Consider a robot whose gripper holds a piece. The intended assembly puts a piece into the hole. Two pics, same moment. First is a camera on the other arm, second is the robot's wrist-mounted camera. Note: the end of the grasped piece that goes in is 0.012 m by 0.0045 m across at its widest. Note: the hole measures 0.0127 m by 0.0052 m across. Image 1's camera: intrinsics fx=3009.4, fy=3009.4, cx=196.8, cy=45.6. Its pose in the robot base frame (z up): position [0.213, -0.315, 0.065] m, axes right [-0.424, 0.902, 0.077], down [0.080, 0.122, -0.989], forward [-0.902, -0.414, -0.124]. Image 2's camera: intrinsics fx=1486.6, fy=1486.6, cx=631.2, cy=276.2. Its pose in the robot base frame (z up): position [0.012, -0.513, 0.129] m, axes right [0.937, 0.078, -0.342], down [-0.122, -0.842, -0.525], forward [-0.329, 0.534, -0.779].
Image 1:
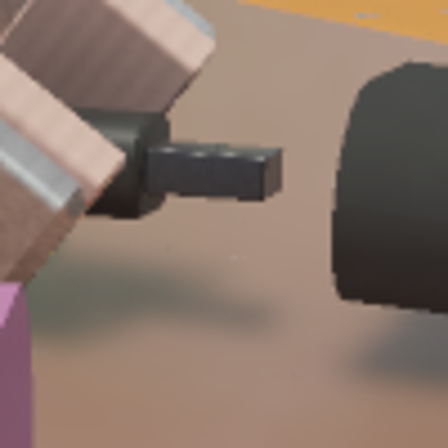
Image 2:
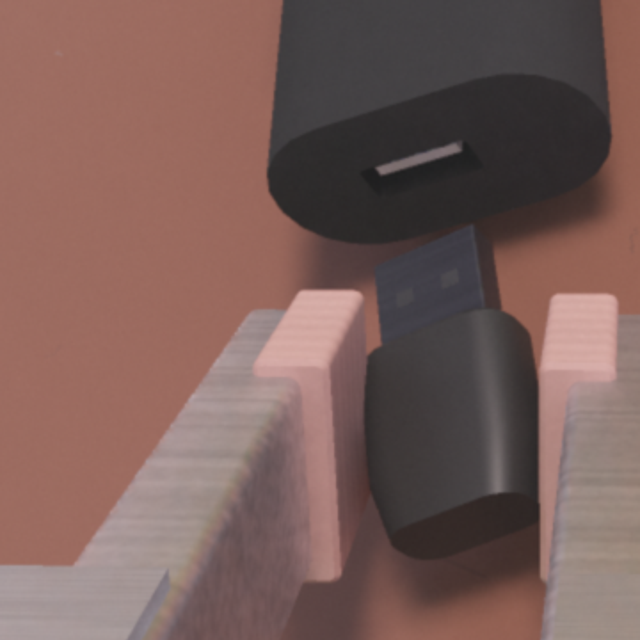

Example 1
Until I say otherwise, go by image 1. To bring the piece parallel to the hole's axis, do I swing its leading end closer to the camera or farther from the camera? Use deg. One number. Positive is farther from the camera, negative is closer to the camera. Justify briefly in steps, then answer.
Leading end at (273, 174)
10 mm back along its center line: (174, 167)
If it were straight, that would be at (177, 163)
The difference has a component of 2.5 px closer to the camera
At about 2.69 px/mm, that's 2.5 / 2.69 = 0.9 mm
Its back end leans asin(0.9 / 10) = 5° that way, so its leading end points farther from the camera
Answer: -5
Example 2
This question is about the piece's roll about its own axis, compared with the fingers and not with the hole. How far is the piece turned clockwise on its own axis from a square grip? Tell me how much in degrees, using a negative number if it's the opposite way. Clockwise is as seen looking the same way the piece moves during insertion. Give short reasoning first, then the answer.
Across its leading end, its midline runs from (272, 197) to (275, 152)
Square in the fingers, that would run from (273, 194) to (273, 155)
So it's rolled about 25° counterclockwise
Answer: -25
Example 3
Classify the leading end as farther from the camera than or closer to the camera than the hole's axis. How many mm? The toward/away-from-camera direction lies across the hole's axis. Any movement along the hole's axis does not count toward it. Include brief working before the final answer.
Image 1: leading end at (273, 174), hole at (383, 174)
Image 2: leading end at (432, 254), hole at (421, 169)
Let g be the gap along the axis, d the offset away from image 1's camera, and s the offset downward in image 1
s ≈ 1.3 mm
In image 1 it looks 10.8 mm out along the axis: 0.98 g - 0.2 d = 10.8
In image 2 it looks 1.3 mm across the axis (right is positive): -0.8 d + 0.6 s = 1.3
Solving: g = 10.9 mm, d = -0.6 mm
Answer: closer, 0.6 mm
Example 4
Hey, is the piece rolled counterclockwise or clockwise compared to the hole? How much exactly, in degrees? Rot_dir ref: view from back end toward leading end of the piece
counterclockwise, 4 deg
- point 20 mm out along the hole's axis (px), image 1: (189, 151)
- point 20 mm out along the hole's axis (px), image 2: (419, 322)
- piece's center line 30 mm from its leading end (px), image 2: (464, 509)
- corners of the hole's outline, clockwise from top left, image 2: (357, 171), (465, 139), (485, 168), (380, 199)
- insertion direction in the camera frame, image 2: [-0.07, -0.81, 0.58]
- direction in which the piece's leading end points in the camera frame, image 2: [-0.18, -0.80, 0.57]
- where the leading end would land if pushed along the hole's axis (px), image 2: (433, 174)
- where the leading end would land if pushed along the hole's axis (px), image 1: (380, 188)
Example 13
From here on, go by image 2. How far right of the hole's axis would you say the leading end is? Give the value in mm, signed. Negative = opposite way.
1.3
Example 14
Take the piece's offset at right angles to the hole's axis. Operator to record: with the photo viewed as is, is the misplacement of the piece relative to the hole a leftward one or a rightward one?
Rightward
